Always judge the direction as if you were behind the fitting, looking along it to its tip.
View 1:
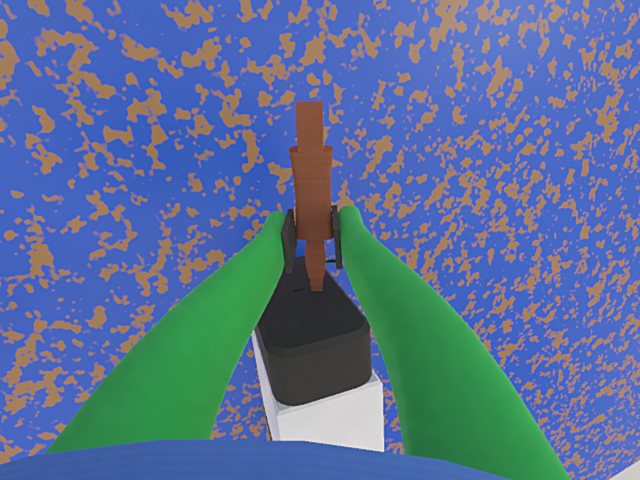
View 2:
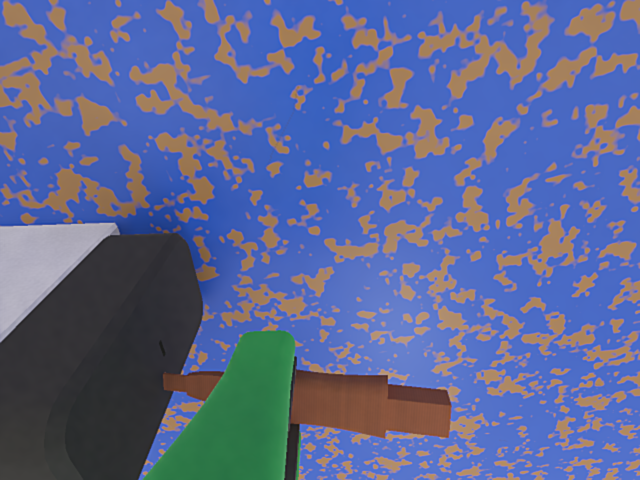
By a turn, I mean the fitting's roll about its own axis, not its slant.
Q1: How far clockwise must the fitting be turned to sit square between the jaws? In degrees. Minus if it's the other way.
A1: -2.3

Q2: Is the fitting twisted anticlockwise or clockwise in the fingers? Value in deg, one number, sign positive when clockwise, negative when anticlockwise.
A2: 2.3
